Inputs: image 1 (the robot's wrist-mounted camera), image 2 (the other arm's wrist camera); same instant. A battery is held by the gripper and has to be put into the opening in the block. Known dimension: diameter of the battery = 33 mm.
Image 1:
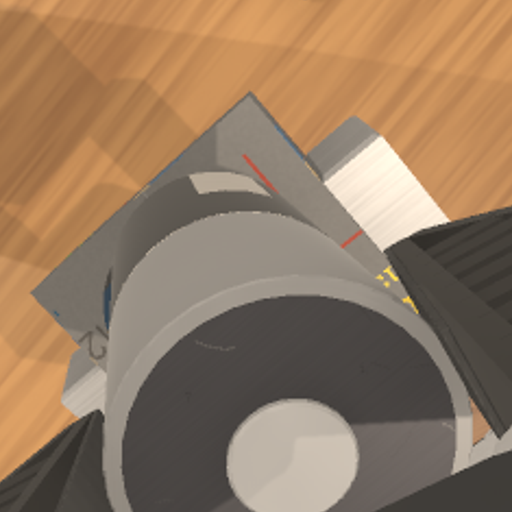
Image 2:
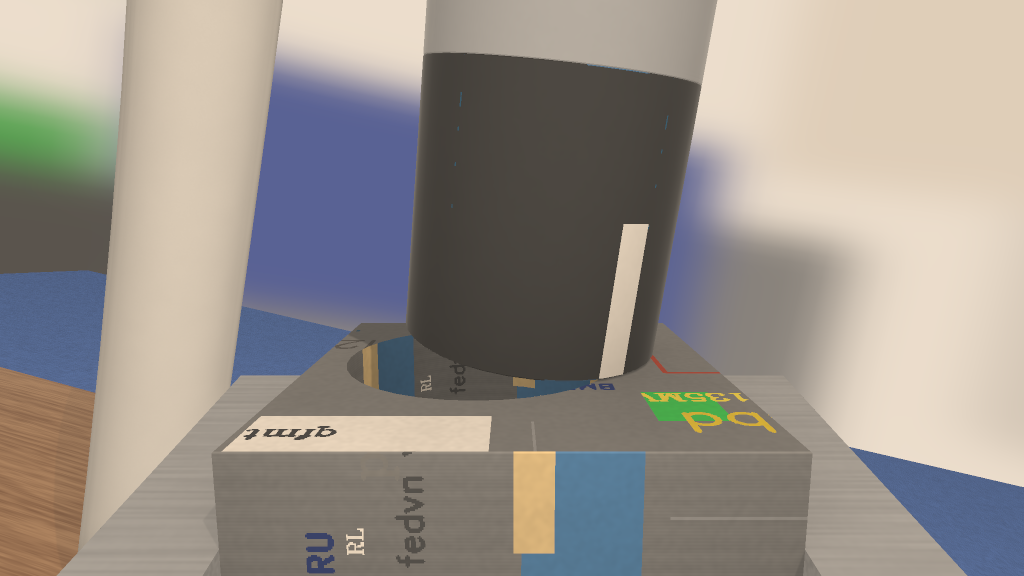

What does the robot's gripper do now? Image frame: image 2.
Swing the battery's tail end 6.1 degrees left and 7.3 degrees to the far side, pivoting on its tip. Shift the battery 6.3 mm left and 3.8 mm to the near side. Then slide it straight in.
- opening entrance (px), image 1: (201, 308)
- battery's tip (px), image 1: (213, 272)
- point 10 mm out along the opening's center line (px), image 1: (197, 327)
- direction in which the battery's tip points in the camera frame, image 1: [-0.07, -0.30, 0.95]
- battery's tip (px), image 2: (529, 330)
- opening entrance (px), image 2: (481, 357)
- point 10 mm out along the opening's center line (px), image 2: (480, 280)
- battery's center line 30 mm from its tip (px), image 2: (557, 99)
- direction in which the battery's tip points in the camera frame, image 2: [-0.11, 0.96, 0.27]
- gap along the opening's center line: 2.6 mm
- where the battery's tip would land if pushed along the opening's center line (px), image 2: (529, 349)
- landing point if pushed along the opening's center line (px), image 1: (214, 268)
